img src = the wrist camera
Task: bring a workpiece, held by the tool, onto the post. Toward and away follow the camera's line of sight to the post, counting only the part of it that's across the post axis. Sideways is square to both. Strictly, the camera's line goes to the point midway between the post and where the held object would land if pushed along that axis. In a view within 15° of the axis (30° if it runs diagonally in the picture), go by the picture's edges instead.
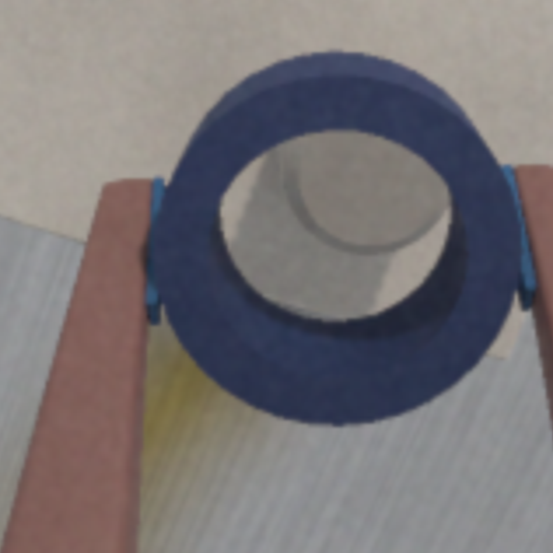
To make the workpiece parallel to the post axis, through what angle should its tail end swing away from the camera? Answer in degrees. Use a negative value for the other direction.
2.4
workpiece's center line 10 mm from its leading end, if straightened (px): [343, 236]
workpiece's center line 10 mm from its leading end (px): [336, 235]
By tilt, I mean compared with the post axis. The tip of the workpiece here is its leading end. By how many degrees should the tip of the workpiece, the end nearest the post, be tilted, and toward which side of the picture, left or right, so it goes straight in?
3.9° to the left
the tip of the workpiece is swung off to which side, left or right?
right
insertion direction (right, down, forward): [-0.03, -0.10, 0.99]
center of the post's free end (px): [373, 174]
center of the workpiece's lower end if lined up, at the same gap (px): [391, 210]
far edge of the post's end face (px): [400, 239]
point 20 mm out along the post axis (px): [393, 215]
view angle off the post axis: 15.8 degrees
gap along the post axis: 17.7 mm
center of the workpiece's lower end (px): [335, 212]
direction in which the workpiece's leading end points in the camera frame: [0.05, -0.09, 0.99]
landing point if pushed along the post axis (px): [323, 176]
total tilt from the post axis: 4.6 degrees
